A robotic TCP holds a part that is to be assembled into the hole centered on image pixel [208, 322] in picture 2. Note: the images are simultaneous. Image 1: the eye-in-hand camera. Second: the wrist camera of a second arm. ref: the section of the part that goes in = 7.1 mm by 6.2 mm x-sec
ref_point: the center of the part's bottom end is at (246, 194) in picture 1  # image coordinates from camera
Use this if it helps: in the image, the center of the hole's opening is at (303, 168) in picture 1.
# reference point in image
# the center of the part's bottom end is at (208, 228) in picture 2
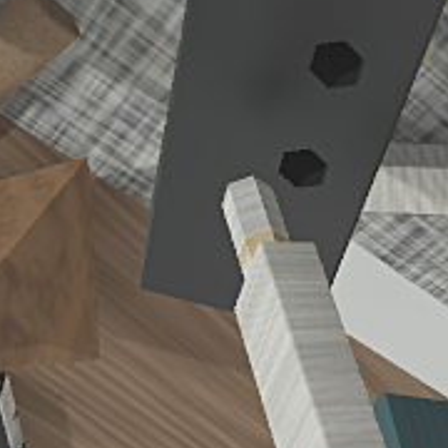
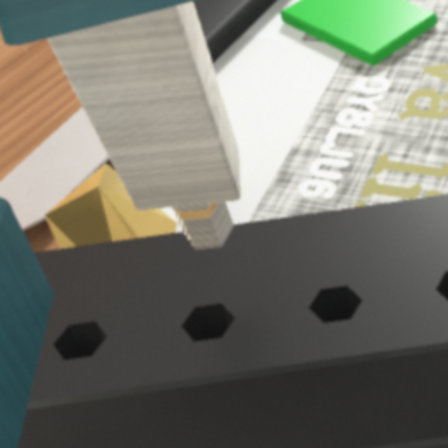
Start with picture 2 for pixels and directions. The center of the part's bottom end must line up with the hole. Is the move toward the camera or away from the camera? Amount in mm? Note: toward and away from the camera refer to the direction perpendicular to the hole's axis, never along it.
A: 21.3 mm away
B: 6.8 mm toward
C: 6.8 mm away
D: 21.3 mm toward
B
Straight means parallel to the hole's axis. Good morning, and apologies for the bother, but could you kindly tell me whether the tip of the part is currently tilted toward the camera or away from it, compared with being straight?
Away
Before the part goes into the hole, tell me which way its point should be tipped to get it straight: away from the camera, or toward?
Toward
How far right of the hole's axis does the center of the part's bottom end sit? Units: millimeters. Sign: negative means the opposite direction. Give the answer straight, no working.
3.4
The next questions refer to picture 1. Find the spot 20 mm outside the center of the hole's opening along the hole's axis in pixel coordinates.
(288, 270)
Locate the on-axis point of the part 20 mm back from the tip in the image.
(284, 311)
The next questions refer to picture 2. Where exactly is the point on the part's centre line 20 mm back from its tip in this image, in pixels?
(179, 157)
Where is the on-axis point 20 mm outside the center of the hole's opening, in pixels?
(177, 215)
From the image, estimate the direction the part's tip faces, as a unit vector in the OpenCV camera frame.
[0.04, 0.48, 0.88]
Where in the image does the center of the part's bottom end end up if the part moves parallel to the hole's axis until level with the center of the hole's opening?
(222, 282)
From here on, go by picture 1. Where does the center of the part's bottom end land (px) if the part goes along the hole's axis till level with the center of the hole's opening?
(255, 142)
